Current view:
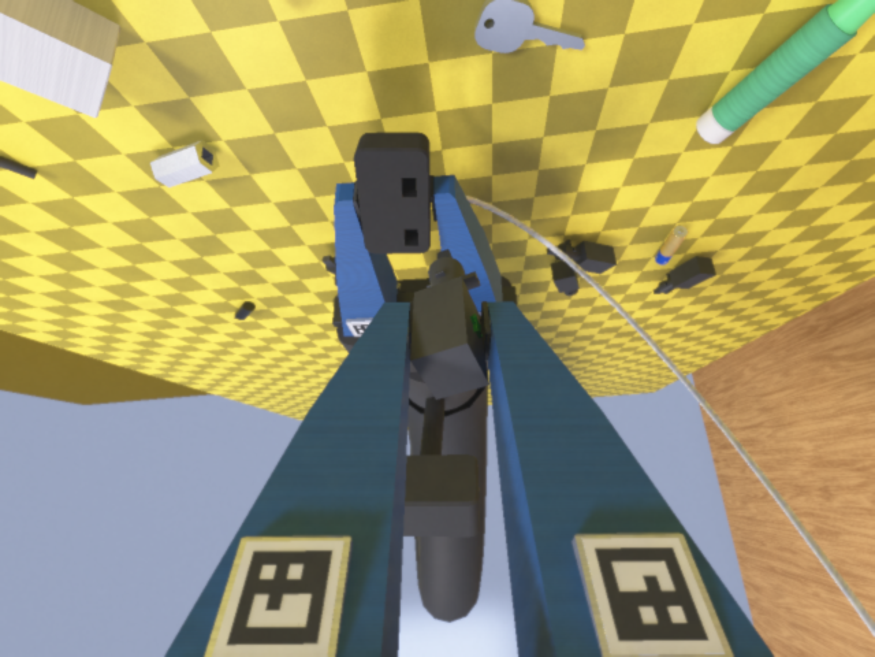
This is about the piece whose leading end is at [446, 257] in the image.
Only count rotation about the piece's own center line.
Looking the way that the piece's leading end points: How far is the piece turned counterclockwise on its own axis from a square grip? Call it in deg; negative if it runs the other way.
23
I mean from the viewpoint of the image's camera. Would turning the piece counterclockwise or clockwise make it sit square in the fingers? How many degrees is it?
Clockwise, 23 degrees
